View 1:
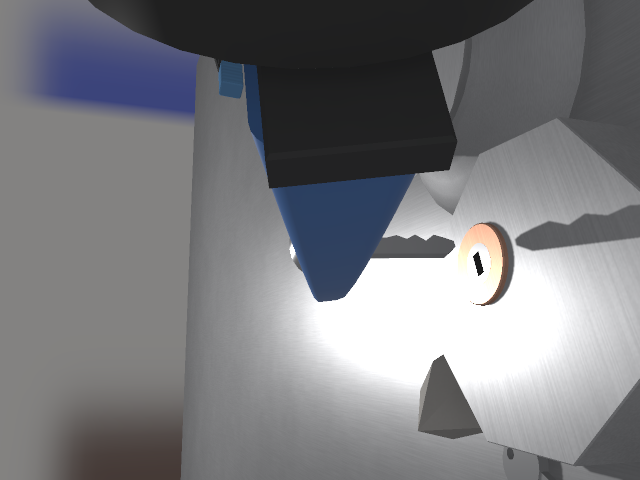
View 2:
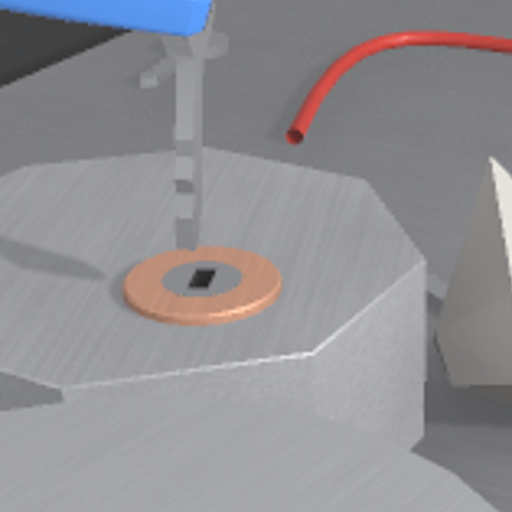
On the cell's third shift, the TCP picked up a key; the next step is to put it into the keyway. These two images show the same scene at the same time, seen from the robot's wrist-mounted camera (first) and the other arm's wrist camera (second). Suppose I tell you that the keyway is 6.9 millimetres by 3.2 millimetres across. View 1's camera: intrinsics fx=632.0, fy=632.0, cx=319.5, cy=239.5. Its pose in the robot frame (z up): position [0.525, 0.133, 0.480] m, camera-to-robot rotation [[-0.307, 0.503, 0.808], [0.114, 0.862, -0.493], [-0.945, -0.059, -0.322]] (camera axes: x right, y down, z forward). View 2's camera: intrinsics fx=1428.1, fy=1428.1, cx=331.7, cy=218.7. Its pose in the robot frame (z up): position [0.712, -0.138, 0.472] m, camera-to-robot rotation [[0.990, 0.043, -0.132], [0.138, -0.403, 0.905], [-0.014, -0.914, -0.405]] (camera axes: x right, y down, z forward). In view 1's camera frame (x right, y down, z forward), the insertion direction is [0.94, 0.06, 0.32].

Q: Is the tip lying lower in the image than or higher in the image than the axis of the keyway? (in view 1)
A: Higher
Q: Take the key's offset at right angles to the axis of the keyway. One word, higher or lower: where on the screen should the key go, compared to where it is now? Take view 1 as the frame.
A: lower
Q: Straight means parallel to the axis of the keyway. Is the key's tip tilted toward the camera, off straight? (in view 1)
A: Yes.
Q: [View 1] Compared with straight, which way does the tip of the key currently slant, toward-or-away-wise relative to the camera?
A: Toward the camera
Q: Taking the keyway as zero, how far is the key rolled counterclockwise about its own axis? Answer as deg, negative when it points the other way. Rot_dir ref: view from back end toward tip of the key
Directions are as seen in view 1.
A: 0
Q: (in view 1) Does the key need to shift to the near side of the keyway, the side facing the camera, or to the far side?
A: near
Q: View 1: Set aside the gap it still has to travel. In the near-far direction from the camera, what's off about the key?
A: It's too far from the camera.
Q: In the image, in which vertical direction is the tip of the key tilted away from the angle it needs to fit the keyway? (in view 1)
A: Up
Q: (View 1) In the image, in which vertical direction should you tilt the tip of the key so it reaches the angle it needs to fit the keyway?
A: Down
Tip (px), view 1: (452, 246)
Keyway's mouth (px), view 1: (478, 263)
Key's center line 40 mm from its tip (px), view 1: (322, 246)
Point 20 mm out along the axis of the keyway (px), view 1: (417, 260)
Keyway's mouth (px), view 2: (202, 278)
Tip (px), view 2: (187, 247)
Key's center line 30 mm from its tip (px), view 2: (188, 50)
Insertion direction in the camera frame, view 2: [0.01, 0.91, 0.41]
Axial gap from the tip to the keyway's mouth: 7.7 mm
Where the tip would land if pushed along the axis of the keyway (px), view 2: (190, 293)
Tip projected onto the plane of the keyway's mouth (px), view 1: (475, 247)
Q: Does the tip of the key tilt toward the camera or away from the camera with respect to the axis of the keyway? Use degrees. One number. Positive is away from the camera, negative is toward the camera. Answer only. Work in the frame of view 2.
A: -1
